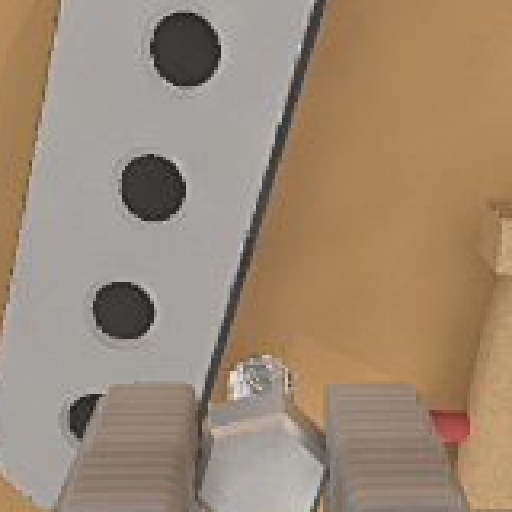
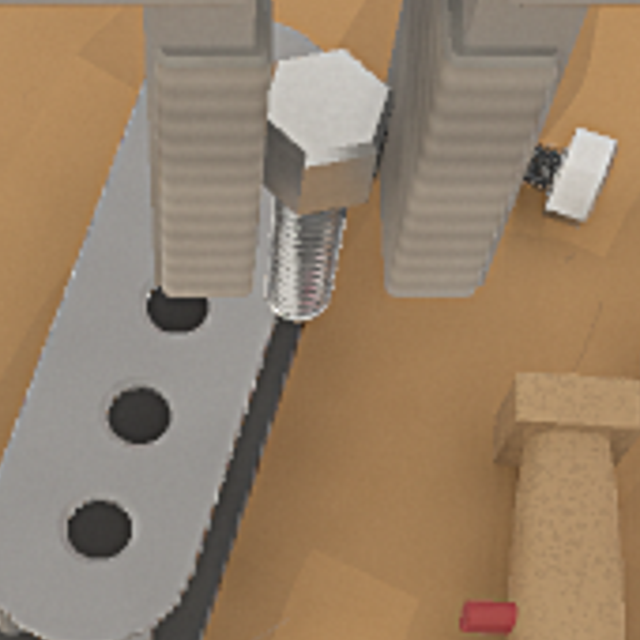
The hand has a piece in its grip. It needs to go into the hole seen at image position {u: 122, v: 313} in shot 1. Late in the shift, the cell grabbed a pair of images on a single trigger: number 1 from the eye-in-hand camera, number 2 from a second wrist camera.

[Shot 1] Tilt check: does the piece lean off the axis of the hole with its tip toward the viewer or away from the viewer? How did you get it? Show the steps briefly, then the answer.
If it were straight, the piece would be seen about 22° from end-on
It's seen about 19° from end-on
Its rear end leans 22 - 19 = 3° toward the viewer, so its tip points away from the viewer
Final answer: Away
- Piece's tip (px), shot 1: (260, 383)
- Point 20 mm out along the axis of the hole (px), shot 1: (104, 361)
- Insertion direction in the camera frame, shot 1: [-0.03, -0.49, 0.87]
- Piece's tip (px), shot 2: (297, 294)
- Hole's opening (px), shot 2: (139, 412)
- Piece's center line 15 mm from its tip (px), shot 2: (310, 204)
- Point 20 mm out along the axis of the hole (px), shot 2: (133, 333)
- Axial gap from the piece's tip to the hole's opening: 28.4 mm
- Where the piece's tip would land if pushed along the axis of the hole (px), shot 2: (279, 412)
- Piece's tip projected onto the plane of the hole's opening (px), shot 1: (258, 312)
